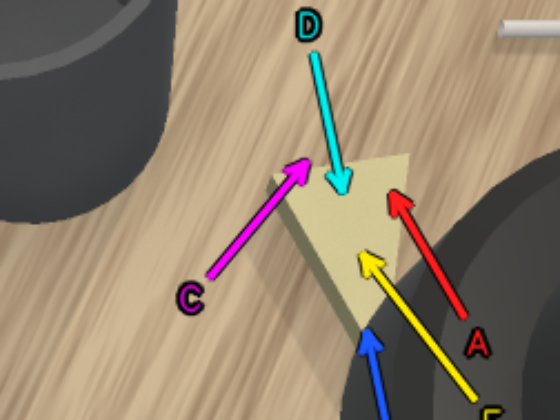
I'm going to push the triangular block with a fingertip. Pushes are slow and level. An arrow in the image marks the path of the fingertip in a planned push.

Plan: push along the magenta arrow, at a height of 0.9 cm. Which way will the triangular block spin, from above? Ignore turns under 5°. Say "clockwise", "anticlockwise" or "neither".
clockwise
